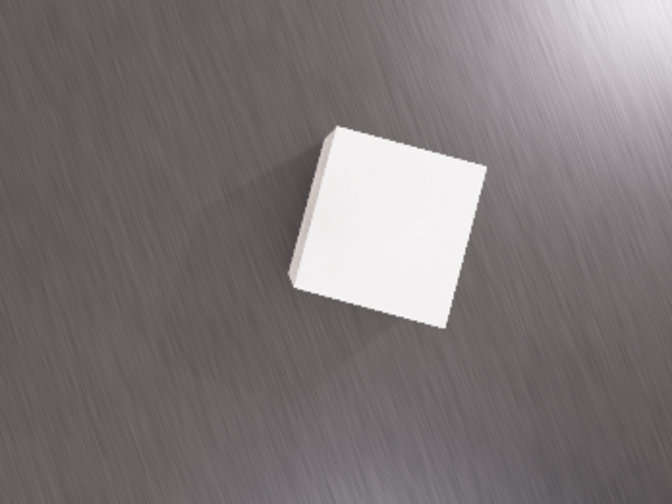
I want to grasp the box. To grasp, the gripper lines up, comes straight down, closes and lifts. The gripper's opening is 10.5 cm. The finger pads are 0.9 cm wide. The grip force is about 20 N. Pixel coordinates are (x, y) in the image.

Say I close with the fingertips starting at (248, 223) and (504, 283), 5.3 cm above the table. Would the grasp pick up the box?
Yes
